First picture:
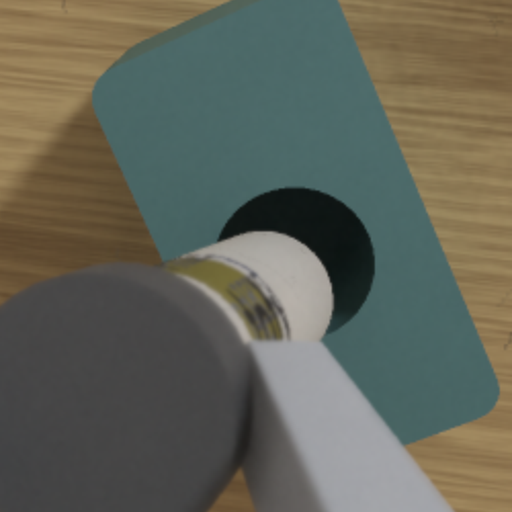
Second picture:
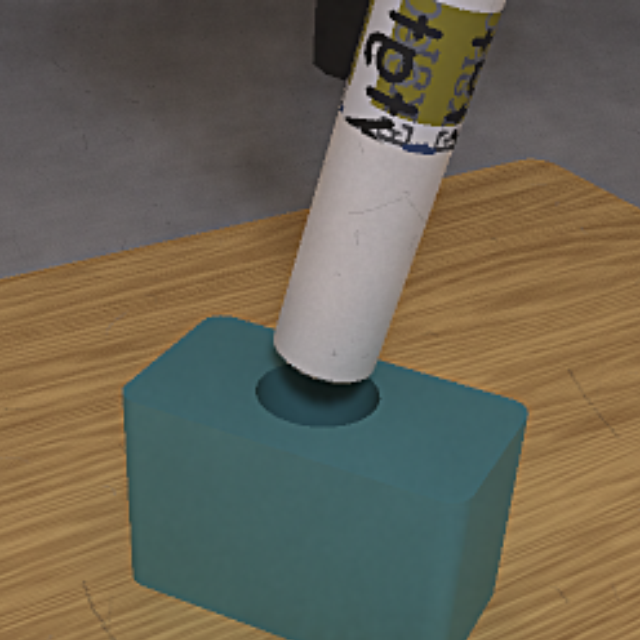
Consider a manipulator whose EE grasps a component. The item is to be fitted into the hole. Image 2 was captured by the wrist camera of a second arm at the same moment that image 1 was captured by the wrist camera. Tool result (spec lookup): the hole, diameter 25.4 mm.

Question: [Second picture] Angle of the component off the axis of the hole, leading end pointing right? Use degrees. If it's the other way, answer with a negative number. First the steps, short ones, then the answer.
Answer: Leading end at (323, 355)
50 mm back along its center line: (399, 119)
If it were straight, that would be at (339, 107)
The difference has a component of 61.2 px right
At about 5.59 px/mm, that's 61.2 / 5.59 = 10.9 mm
Its back end leans asin(10.9 / 50) = 13° that way, so its leading end points left
Answer: -13
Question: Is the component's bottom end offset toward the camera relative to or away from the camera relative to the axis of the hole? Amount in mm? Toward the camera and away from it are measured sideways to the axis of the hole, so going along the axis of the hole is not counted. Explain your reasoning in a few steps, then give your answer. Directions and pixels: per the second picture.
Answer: The second picture: leading end at (323, 355), hole at (318, 392)
The first picture: leading end at (263, 299), hole at (293, 265)
Let g be the gap along the axis, d the offset away from the second picture's camera, and s the offset to the right in the second picture
s ≈ 0.5 mm
In the second picture it looks 7.6 mm out along the axis: 0.85 g + 0.52 d = 7.6
In the first picture it looks -5.0 mm across the axis (right is positive): -0.75 d - 0.66 s = -5.0
Solving: g = 5.1 mm, d = 6.2 mm
Answer: away, 6.2 mm
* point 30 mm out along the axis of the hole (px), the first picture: (298, 317)
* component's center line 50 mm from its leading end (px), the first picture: (200, 342)
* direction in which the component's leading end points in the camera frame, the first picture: [0.31, -0.08, 0.95]
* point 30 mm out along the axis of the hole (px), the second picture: (326, 254)
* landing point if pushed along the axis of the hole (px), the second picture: (321, 377)
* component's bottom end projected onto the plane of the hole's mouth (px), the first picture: (263, 290)
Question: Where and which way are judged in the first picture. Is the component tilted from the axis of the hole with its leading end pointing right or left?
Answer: right
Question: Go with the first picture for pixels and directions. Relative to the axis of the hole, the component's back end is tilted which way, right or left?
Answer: left
